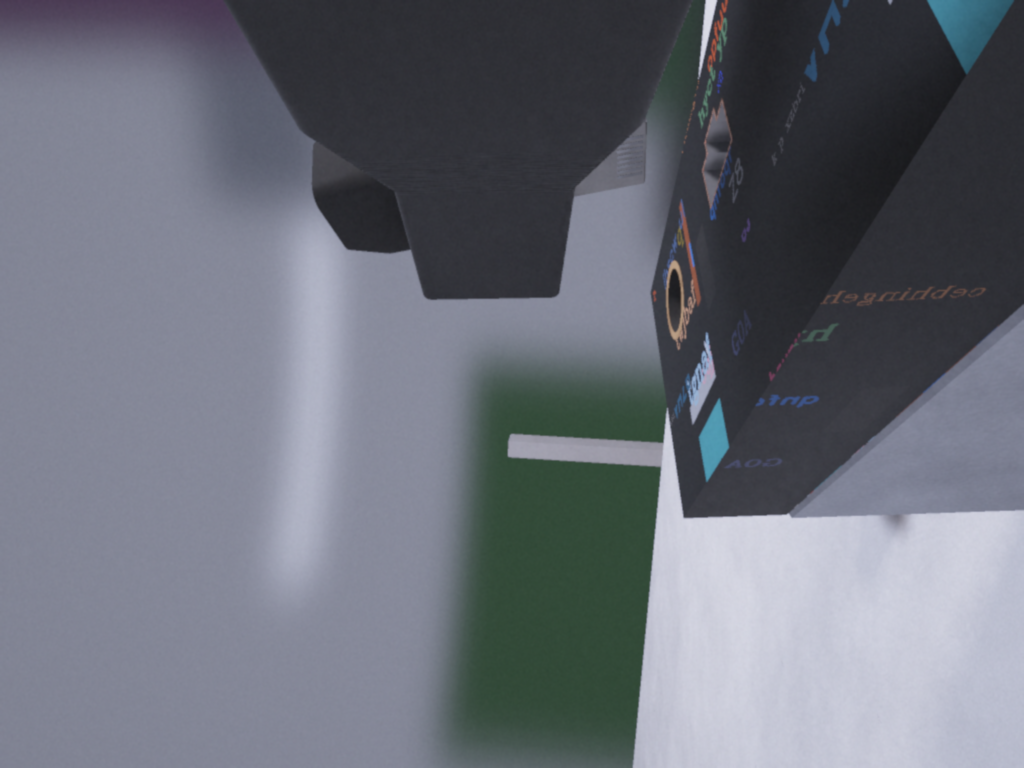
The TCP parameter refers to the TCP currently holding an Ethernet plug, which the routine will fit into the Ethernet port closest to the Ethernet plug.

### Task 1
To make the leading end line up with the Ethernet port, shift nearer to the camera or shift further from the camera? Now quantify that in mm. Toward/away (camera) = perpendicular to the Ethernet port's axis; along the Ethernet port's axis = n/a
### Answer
further, 1.5 mm
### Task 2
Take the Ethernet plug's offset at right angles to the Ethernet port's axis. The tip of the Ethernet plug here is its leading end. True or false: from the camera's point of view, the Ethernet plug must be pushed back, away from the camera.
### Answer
True
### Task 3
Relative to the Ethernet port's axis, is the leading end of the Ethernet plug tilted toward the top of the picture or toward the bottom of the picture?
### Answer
up
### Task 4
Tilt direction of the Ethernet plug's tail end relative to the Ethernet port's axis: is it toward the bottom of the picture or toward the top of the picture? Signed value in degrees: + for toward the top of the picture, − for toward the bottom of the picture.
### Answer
-7.7
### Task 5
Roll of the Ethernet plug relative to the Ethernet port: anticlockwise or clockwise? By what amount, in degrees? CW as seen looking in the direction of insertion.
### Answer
clockwise, 4.3°
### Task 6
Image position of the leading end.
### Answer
(641,135)
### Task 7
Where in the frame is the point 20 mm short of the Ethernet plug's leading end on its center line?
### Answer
(499,164)
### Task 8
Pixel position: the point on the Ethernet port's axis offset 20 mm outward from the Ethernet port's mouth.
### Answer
(573,164)
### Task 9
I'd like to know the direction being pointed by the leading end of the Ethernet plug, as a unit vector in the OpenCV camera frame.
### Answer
[0.98, -0.16, -0.11]
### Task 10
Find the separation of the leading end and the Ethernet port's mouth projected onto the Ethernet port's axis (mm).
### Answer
10.7 mm
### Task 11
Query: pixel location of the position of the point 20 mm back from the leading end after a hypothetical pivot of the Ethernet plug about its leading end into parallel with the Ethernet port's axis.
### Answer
(496,144)
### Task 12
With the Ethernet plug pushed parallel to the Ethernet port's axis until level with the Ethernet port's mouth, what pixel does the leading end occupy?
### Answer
(720,131)
